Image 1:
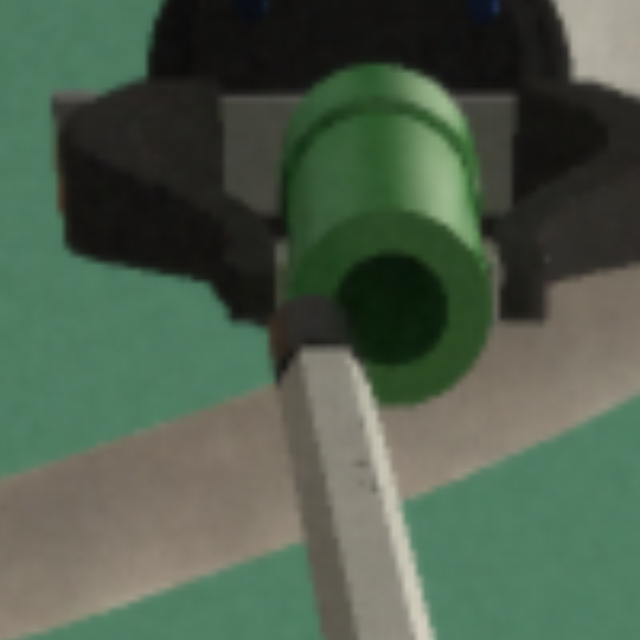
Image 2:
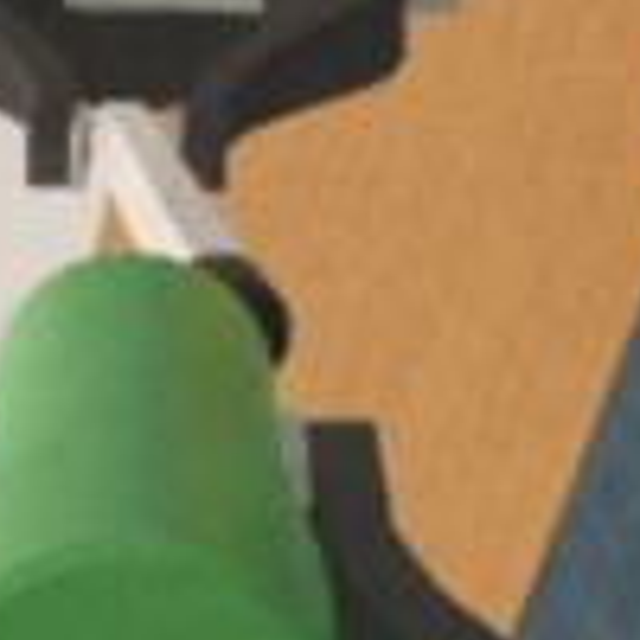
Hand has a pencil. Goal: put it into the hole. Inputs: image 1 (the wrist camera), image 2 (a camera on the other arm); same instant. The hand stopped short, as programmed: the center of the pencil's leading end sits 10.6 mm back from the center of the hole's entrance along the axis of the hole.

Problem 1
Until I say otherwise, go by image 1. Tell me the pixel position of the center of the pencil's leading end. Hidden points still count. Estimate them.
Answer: [311, 332]
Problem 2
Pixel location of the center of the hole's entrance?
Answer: [390, 310]
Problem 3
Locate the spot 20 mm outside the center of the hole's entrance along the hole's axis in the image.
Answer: [396, 369]
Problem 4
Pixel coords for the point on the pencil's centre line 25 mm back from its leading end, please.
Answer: [334, 436]
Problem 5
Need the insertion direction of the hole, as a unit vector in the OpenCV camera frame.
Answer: [-0.07, -0.51, 0.86]
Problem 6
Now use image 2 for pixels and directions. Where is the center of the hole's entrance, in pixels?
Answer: [131, 387]
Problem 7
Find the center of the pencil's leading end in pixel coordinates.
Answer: [237, 335]
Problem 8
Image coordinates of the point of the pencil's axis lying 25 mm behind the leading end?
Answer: [204, 277]
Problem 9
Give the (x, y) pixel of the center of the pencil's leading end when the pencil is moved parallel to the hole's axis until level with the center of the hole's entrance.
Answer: [242, 376]
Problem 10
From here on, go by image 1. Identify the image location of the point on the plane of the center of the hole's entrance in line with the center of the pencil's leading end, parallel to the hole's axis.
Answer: [311, 302]
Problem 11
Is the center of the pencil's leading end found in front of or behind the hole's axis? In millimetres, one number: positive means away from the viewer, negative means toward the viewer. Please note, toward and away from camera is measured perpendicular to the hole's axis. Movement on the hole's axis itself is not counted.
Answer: -1
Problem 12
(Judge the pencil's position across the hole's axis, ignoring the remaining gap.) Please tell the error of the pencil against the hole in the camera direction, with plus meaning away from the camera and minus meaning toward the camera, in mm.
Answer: -1 mm
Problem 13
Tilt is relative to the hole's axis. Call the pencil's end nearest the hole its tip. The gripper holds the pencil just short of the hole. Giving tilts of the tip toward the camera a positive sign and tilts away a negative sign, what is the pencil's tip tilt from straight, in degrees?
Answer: +6°
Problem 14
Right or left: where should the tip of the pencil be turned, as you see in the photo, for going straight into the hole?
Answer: right
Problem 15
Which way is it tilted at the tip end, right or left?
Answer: left
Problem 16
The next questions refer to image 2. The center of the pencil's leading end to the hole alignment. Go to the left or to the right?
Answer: left
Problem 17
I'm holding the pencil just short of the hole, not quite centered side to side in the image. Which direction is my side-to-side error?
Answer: Rightward.
